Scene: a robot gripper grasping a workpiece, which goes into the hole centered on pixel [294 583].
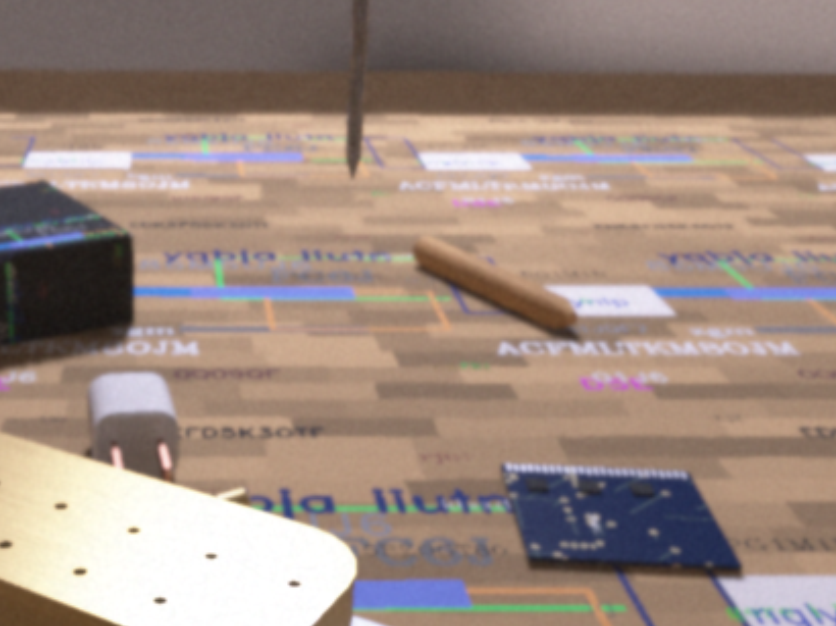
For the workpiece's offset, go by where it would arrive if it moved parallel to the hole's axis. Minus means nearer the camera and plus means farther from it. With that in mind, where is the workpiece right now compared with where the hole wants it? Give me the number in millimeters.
-1 mm
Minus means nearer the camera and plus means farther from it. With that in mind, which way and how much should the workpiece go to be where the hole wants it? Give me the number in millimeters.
+1 mm
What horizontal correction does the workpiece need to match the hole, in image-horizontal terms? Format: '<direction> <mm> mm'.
left 6 mm
